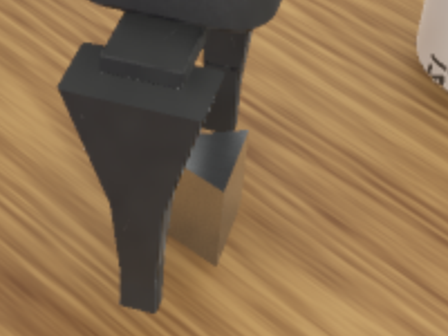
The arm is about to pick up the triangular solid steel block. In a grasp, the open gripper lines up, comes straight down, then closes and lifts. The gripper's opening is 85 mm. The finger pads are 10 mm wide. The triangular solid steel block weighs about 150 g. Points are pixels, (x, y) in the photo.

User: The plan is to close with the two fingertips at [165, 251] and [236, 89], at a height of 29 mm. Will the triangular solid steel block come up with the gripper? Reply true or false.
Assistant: true
